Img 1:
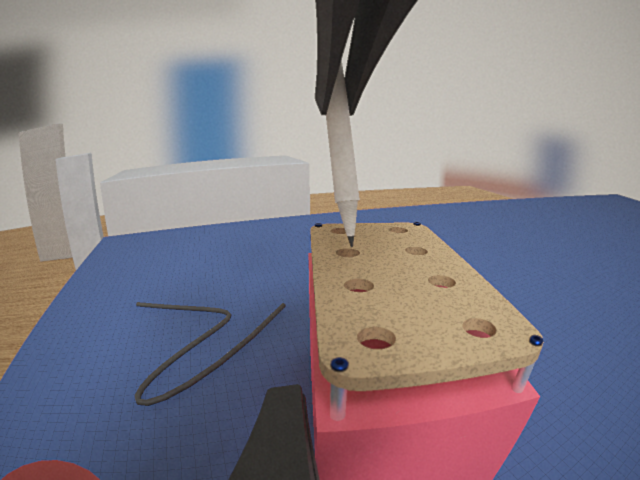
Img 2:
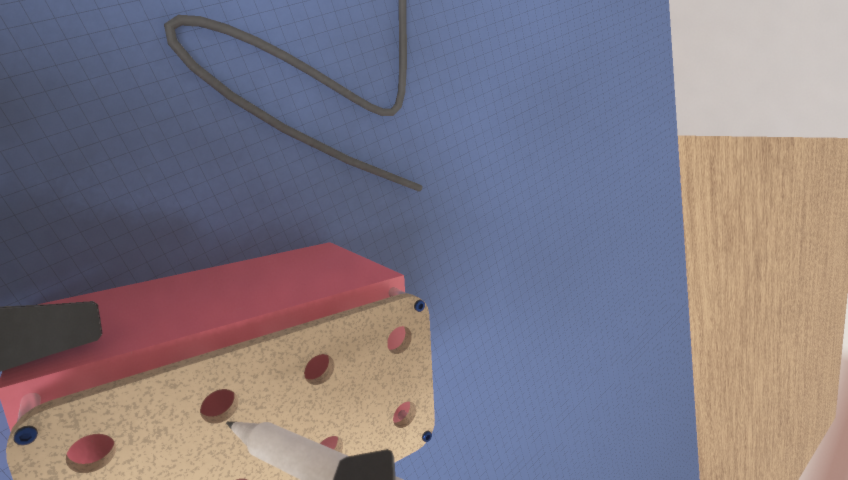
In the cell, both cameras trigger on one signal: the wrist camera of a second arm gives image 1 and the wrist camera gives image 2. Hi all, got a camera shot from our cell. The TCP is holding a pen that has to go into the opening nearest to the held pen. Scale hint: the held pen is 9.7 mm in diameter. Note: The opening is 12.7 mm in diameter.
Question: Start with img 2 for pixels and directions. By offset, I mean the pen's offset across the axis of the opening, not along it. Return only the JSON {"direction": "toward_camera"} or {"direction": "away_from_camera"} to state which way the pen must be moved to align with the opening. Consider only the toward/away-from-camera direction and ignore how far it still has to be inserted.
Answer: {"direction": "away_from_camera"}

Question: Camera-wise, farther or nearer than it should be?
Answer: Nearer

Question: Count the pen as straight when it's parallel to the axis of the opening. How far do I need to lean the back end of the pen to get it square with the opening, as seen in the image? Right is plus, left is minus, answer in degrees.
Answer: -19.2°

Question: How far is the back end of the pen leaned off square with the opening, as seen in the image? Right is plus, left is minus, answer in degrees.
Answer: 19.2°
